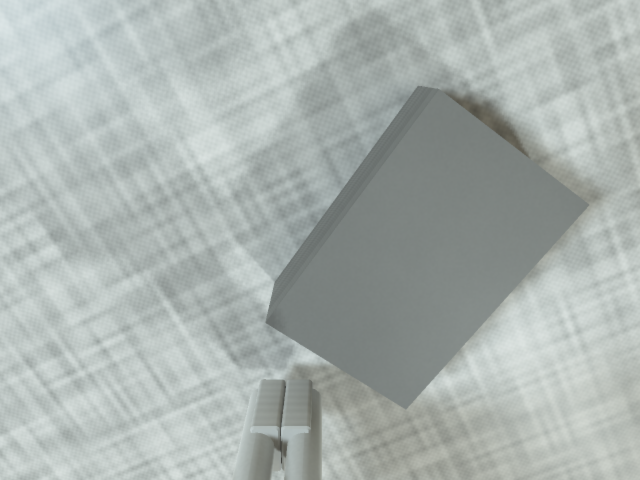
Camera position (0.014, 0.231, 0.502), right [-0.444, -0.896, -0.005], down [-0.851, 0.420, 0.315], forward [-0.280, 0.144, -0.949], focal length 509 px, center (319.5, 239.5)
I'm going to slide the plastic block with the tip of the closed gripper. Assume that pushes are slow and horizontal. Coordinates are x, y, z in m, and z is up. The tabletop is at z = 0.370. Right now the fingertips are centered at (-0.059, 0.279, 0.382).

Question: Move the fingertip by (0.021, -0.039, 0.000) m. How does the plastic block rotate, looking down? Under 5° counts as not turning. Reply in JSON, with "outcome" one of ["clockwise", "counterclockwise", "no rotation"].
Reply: {"outcome": "no rotation"}

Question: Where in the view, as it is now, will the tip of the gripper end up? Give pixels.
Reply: (383, 280)

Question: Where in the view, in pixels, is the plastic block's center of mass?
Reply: (411, 248)

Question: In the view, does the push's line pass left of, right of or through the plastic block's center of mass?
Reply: Through it

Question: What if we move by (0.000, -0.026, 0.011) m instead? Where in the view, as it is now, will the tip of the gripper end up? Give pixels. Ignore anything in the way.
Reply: (376, 387)
